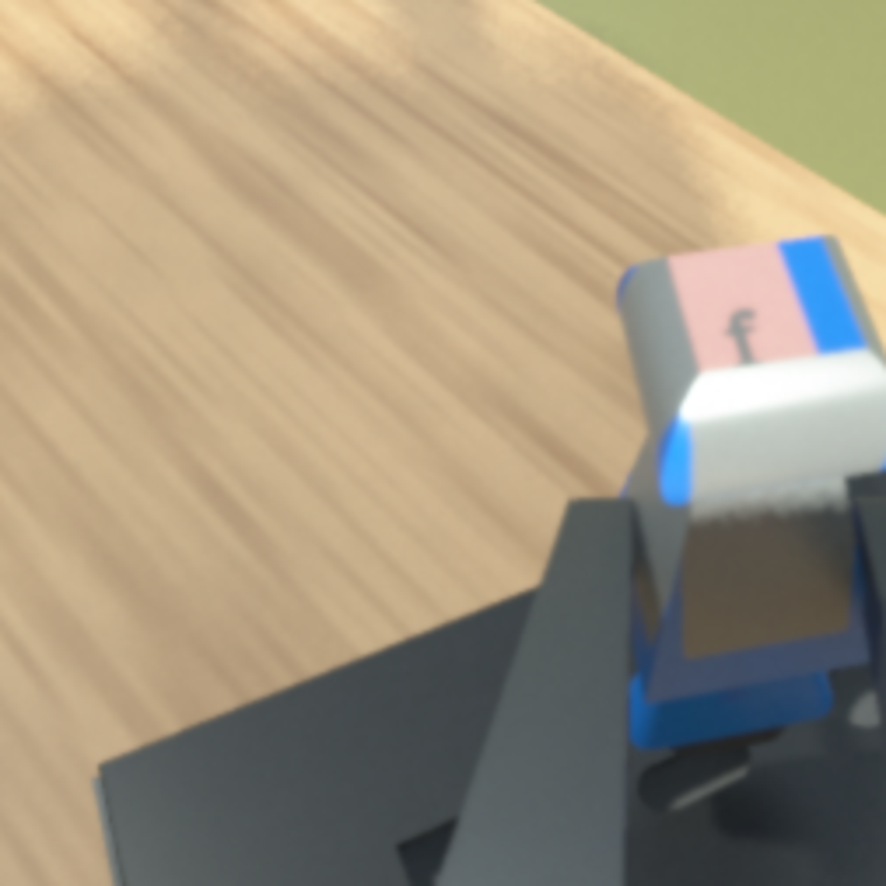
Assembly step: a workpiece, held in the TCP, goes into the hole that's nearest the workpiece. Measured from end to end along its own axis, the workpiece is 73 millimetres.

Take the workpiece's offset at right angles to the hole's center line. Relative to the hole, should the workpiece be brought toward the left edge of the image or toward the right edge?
It should be brought toward the left edge.

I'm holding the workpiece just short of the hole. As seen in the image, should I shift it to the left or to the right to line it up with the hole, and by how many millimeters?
To the left, 2.7 mm

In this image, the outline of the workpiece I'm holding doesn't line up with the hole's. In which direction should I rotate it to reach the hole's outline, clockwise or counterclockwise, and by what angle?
Counterclockwise, 15°.

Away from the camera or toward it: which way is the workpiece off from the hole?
away

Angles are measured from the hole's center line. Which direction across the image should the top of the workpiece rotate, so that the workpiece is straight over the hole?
Right

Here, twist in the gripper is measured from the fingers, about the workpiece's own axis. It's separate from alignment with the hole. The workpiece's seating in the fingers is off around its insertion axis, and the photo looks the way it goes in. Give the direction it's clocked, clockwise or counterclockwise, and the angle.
counterclockwise, 11°

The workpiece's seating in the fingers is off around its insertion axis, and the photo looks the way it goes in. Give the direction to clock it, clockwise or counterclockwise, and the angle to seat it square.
clockwise, 11°
